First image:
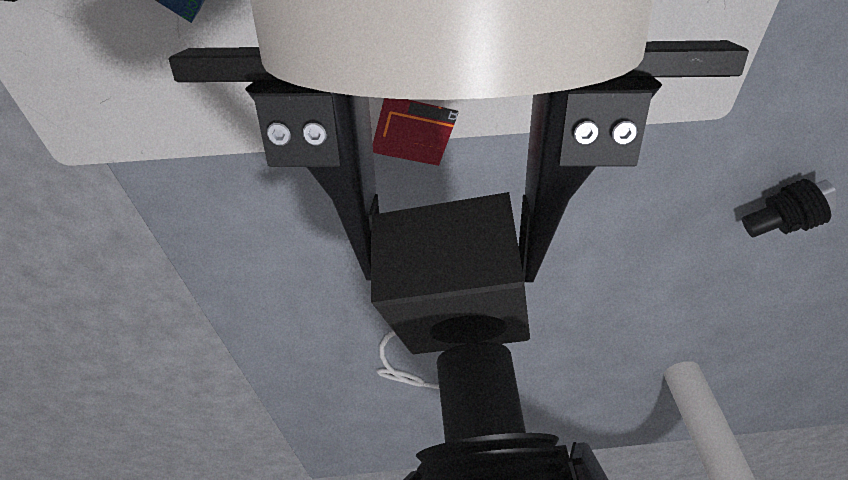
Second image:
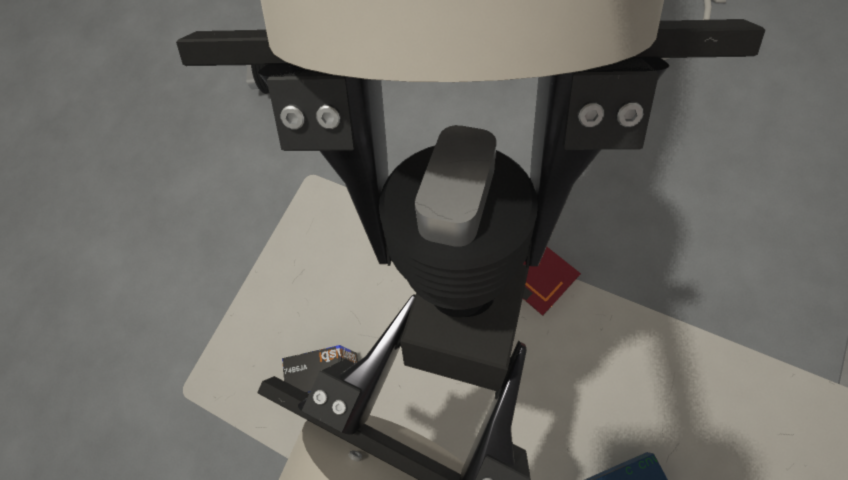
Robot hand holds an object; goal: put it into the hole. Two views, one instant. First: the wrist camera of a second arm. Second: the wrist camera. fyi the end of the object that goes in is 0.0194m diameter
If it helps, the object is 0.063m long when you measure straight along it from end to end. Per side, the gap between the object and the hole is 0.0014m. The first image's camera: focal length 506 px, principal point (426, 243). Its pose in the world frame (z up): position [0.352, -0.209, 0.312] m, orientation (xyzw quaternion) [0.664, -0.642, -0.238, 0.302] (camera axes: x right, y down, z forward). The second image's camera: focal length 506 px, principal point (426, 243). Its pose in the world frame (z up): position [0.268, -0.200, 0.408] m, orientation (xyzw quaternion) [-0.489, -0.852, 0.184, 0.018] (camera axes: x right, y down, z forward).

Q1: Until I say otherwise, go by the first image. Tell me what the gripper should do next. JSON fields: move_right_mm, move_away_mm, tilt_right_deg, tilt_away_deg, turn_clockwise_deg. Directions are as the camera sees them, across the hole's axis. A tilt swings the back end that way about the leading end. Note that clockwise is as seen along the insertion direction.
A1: {"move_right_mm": -0.7, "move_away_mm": 6.8, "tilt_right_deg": -2, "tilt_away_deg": 1, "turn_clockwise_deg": 0}
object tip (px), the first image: (473, 355)
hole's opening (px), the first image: (468, 330)
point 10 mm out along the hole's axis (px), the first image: (471, 365)
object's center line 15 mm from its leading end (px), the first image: (481, 414)
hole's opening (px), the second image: (465, 288)
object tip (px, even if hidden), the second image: (458, 292)
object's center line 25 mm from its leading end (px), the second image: (458, 254)
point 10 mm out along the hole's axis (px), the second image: (467, 275)
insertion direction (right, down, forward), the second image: [0.01, 0.53, 0.85]
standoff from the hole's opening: 9.4 mm
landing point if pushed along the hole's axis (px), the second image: (457, 304)
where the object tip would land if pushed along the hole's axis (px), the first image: (469, 321)

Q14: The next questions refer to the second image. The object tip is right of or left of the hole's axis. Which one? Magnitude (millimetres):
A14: 2.4 mm left
